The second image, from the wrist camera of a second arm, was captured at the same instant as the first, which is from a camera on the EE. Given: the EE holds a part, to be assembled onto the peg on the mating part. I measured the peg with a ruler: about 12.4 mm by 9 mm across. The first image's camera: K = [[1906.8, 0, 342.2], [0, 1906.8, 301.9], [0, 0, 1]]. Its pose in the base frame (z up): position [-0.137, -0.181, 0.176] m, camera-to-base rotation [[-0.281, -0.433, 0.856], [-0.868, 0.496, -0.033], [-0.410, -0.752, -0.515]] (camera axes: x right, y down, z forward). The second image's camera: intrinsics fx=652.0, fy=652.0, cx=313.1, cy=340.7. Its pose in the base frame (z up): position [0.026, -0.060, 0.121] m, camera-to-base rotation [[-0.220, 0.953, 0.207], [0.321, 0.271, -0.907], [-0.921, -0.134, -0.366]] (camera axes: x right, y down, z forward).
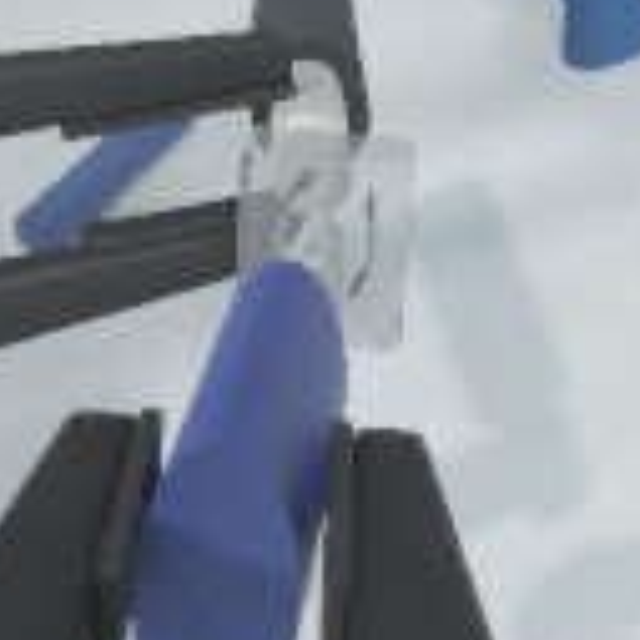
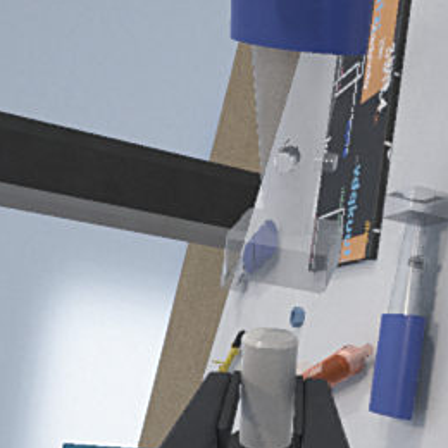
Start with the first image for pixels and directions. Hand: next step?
Tilt the part's back end 7 degrees right, pivoting on its leading end. Turn it 13 degrees counterclockwise, as seen from its back end. Shift the part 1.6 mm left and 1.9 mm toward the camera. Then push it straight on.
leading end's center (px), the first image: (329, 225)
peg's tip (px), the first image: (311, 168)
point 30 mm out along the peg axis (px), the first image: (315, 254)
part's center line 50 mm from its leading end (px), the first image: (268, 426)
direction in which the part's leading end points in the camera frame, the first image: [0.09, -0.37, 0.93]
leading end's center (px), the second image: (284, 267)
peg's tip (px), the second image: (270, 334)
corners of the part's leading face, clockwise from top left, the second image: (250, 243), (340, 258), (323, 295), (223, 276)
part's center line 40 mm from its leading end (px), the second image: (296, 64)
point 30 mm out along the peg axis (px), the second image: (278, 198)
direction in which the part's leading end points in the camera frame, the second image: [-0.08, 0.83, 0.55]
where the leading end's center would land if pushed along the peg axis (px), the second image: (280, 332)
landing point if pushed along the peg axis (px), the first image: (326, 183)
